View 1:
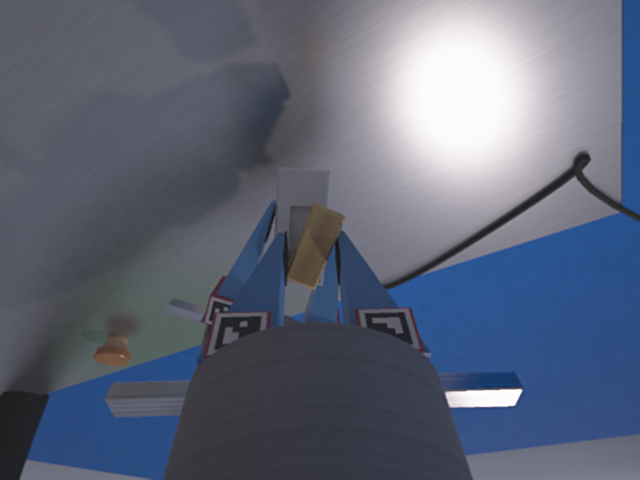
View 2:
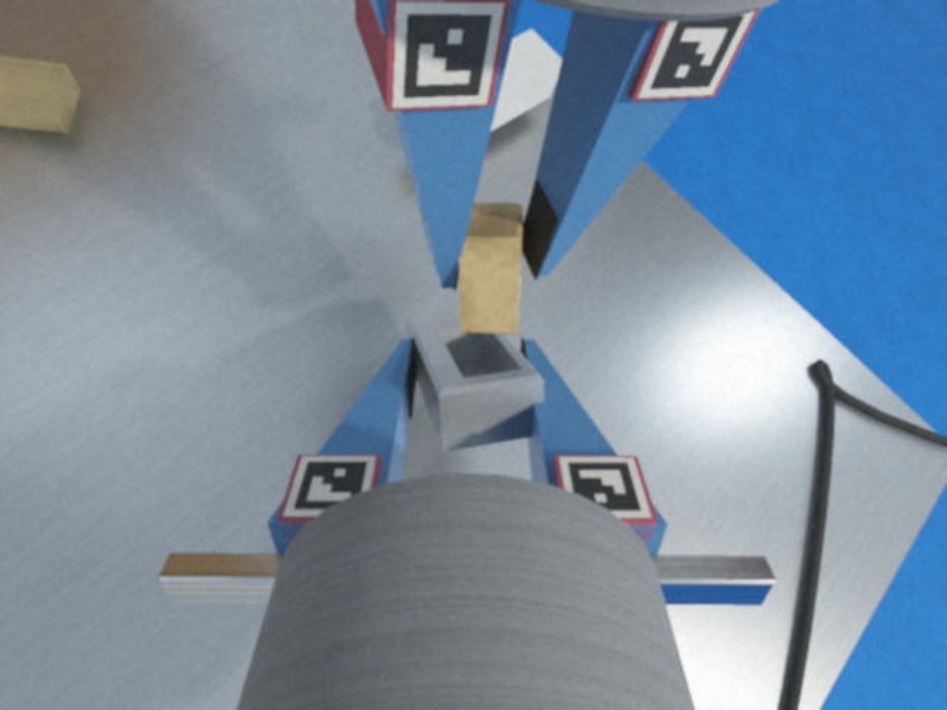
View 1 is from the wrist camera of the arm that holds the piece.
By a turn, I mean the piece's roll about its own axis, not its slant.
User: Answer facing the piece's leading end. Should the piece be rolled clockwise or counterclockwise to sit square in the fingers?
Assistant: Clockwise
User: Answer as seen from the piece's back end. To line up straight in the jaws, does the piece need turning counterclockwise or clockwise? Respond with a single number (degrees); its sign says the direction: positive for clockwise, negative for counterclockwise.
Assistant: -24
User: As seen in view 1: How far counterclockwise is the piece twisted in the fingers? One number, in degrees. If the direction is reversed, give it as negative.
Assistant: -24
